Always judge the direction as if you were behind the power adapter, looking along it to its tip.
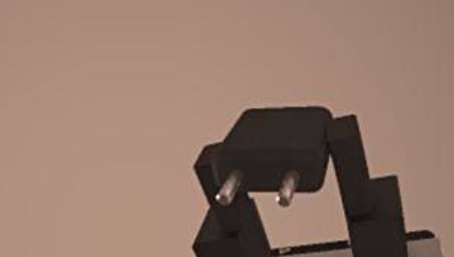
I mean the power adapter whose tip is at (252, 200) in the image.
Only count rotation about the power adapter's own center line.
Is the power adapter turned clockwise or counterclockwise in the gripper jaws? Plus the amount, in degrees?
counterclockwise, 10°

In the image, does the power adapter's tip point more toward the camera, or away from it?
toward

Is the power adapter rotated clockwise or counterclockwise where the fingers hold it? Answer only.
counterclockwise
